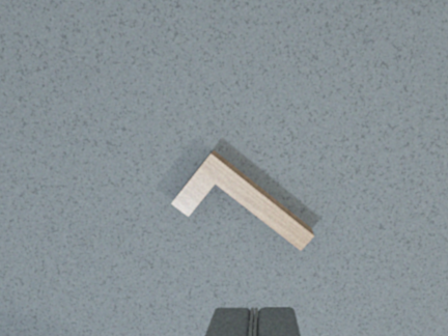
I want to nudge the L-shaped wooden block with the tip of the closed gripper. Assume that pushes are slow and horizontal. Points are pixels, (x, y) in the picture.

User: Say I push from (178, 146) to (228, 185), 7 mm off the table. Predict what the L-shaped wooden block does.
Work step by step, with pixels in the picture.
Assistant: In the picture, it goes mostly right.
The center of mass is at (242, 198).
The push's line passes through the center of mass.
Pushing right, through the center of mass, slides it with almost no turn.
Answer: It slides along with almost no turn.
